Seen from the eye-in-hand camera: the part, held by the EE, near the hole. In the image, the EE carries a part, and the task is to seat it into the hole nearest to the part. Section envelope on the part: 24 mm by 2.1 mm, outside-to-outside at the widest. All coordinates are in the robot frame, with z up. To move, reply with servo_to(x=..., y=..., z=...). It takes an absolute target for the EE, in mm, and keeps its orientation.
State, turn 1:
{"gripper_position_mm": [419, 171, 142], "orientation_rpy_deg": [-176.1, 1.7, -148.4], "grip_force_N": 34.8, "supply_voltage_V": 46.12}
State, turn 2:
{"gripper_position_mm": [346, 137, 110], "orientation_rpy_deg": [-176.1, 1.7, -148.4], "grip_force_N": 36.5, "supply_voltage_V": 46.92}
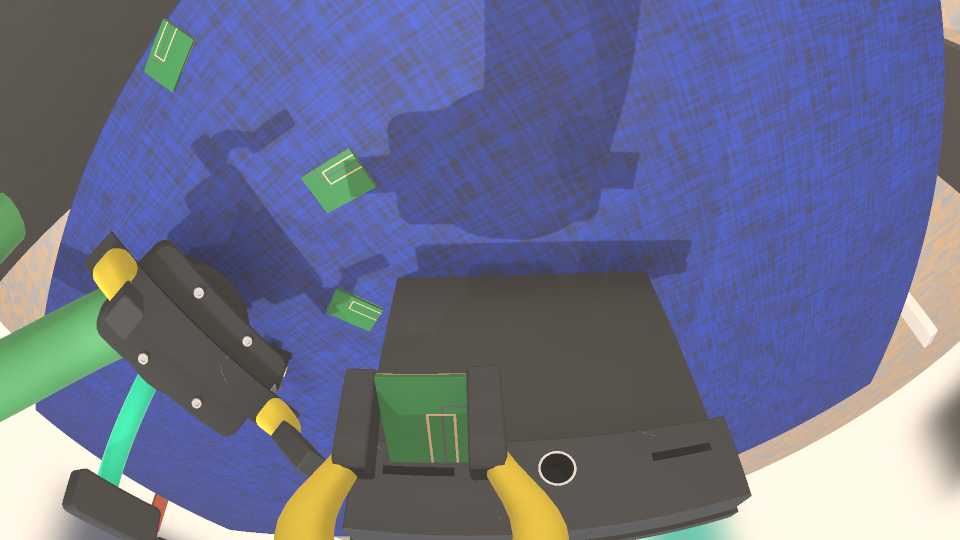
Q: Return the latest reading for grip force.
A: 36.5 N
